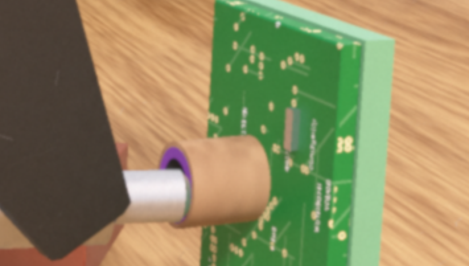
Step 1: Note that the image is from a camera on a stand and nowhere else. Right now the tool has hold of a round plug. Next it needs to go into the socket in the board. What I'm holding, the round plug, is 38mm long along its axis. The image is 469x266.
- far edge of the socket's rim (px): (164, 186)
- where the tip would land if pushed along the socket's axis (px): (202, 194)

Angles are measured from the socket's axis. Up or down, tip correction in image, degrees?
Up 4°

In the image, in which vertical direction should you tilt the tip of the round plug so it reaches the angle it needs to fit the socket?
Up
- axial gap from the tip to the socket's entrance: 3.1 mm

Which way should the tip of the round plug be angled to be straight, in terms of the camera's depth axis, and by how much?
Away from the camera, 9°

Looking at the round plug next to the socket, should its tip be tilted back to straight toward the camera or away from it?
Its tip should be tilted back away from the camera.

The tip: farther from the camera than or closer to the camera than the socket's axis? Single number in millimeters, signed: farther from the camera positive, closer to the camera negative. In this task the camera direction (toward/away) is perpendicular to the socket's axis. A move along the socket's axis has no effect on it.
-11.0

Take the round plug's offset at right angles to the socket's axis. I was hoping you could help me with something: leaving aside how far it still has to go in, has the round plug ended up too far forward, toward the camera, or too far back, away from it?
forward
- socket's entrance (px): (175, 185)
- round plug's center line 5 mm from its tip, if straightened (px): (159, 198)

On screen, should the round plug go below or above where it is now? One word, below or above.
above
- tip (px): (186, 195)
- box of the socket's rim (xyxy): [163, 158, 186, 212]
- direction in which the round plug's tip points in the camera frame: [0.88, 0.04, 0.47]
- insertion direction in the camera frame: [0.79, -0.01, 0.61]
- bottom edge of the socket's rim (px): (177, 212)
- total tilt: 10°
